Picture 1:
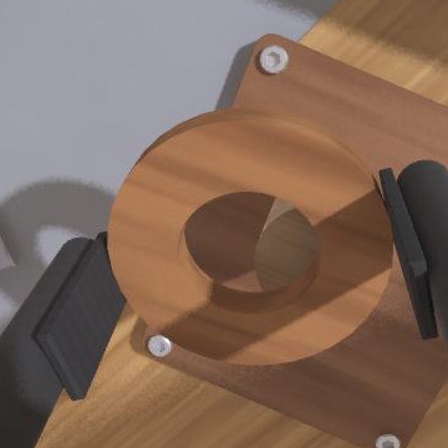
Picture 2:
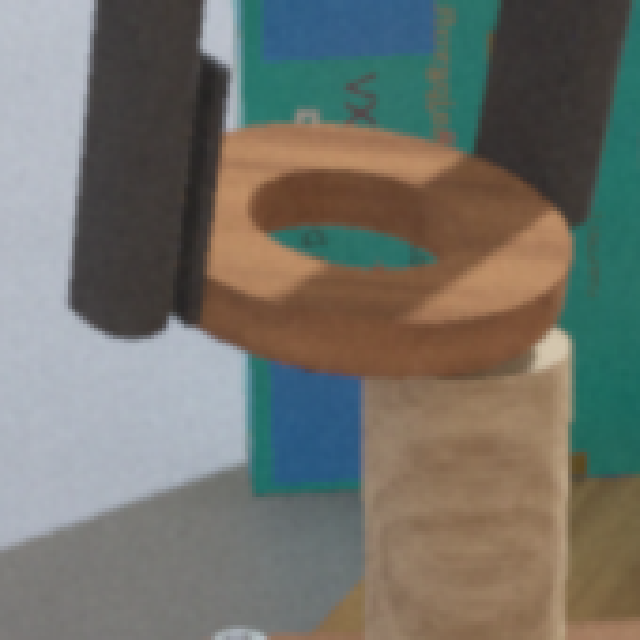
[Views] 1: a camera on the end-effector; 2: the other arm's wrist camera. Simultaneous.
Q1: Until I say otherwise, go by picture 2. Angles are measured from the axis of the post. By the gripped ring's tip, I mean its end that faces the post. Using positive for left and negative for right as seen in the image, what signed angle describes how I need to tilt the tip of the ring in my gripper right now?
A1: -9°
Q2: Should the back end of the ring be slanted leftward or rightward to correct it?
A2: It should be slanted leftward.
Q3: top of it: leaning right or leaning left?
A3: right
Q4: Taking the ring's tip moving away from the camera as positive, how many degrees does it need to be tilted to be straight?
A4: -9°
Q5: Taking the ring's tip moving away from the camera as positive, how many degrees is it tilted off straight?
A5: 9°
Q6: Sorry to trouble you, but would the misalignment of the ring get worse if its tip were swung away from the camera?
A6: Yes
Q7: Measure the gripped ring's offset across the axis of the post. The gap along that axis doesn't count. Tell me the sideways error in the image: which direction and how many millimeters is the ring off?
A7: Left, 12 mm
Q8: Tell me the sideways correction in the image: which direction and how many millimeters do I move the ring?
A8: Right, 12 mm
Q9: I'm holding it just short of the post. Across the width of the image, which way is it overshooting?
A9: To the left.
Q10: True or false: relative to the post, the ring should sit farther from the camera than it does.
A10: False
